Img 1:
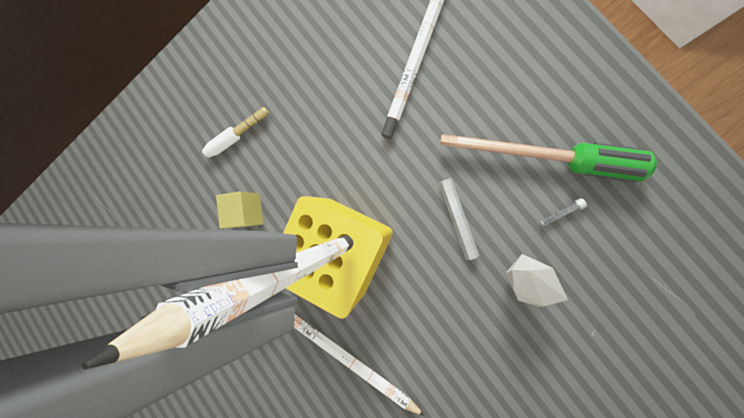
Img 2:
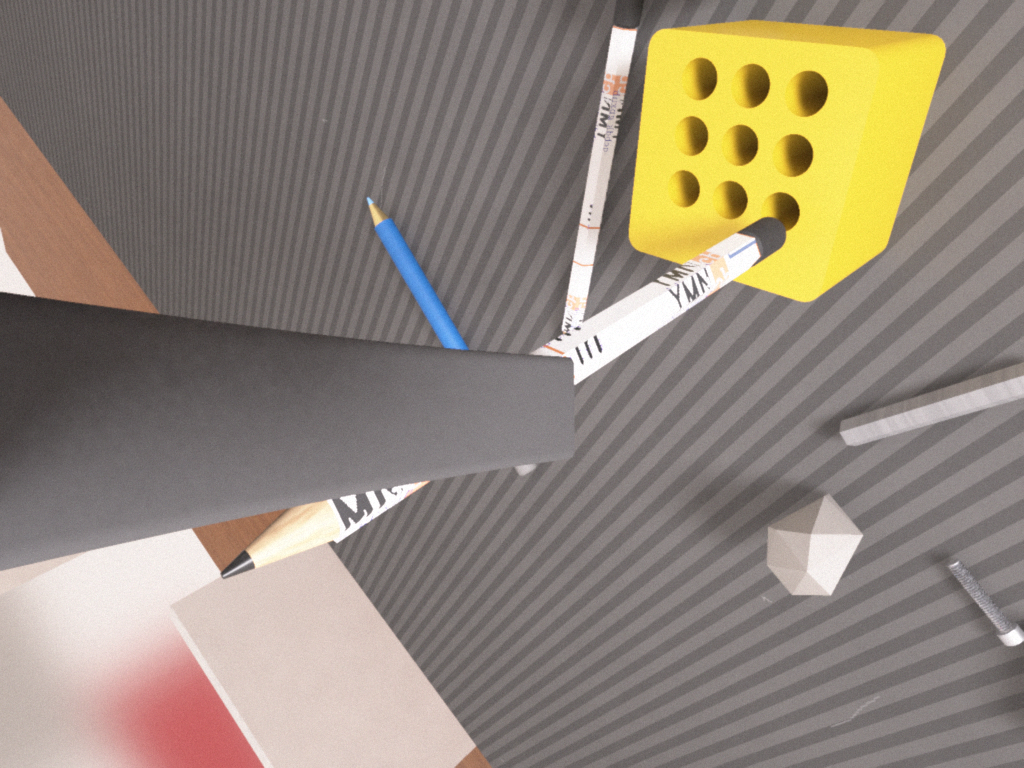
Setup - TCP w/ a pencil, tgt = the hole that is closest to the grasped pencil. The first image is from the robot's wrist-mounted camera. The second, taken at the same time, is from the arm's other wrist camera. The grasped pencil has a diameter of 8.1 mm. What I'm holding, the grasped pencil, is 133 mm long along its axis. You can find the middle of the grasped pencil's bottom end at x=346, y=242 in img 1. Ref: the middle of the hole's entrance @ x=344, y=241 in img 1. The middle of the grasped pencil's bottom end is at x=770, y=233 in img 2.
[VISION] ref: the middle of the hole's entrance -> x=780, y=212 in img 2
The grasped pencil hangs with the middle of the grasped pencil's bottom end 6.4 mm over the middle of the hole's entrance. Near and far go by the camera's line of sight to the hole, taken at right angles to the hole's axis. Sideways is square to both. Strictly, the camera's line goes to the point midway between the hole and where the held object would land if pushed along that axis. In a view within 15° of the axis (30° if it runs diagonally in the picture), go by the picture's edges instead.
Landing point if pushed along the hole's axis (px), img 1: x=350, y=241
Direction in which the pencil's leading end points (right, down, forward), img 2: [0.67, -0.41, 0.62]
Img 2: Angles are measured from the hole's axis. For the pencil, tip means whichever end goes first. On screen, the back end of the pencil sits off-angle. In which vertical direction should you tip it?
Up
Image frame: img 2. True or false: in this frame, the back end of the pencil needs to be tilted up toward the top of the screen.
True
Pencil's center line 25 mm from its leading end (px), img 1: x=334, y=248
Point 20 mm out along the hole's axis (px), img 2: x=737, y=233
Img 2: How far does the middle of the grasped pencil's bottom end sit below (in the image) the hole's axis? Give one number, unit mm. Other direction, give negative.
3.3
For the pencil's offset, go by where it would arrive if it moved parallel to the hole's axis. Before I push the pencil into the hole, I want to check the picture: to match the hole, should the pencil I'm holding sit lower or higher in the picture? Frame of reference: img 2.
higher
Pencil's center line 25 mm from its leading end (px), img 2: x=715, y=268
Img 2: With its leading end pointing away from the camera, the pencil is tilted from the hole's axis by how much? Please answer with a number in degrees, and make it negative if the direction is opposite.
-1
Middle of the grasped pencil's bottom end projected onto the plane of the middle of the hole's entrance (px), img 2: x=783, y=226
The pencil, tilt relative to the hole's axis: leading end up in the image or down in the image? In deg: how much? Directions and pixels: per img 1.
1° up
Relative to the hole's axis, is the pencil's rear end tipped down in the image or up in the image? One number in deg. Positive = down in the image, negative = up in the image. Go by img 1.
1
